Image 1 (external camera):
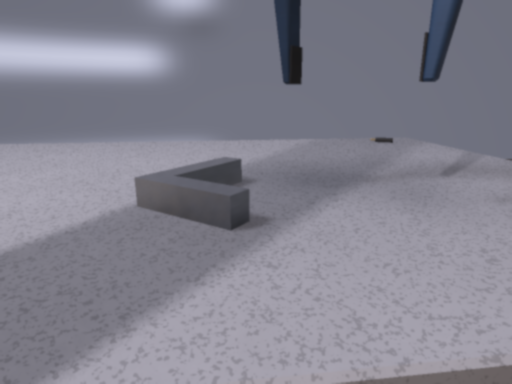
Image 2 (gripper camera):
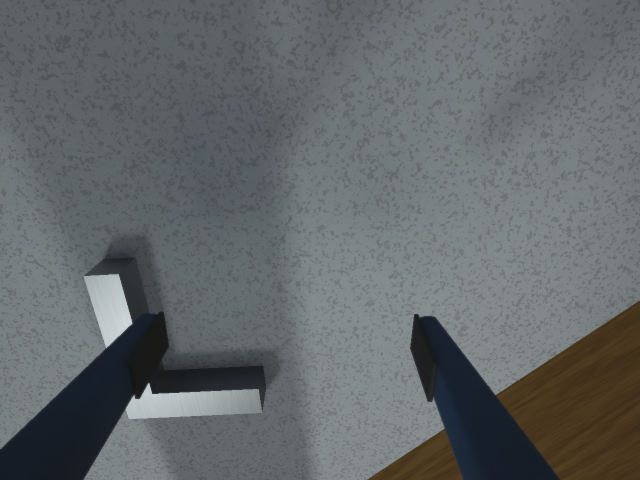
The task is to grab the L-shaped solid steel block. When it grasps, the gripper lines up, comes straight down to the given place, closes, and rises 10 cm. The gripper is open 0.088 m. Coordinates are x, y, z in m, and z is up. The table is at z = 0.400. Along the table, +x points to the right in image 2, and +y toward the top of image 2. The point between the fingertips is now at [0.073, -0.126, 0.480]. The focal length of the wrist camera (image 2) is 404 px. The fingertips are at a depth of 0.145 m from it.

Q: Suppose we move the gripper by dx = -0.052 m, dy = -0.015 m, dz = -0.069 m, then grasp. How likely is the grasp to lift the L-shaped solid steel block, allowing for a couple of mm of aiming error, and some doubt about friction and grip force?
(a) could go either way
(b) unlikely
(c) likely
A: b
